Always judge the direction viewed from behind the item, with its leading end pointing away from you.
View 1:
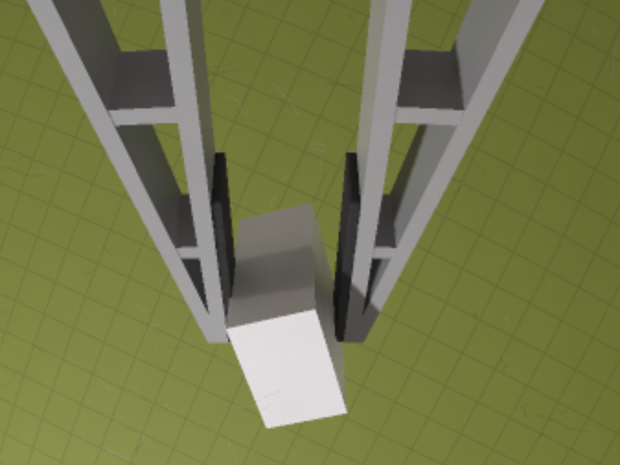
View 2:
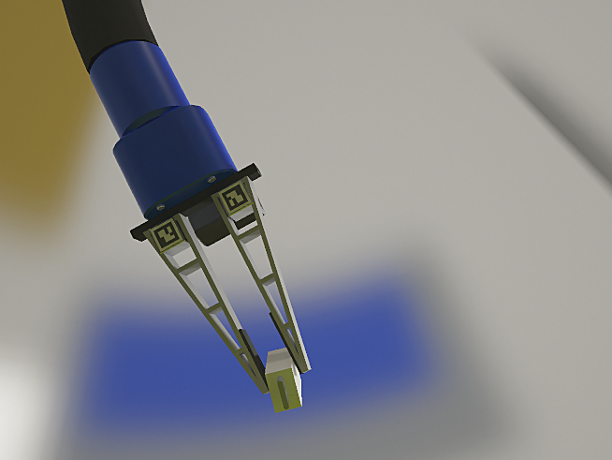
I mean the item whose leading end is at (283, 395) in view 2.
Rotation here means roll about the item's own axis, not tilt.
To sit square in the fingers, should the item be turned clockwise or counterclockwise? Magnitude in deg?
clockwise, 15°

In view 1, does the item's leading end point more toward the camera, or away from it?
away
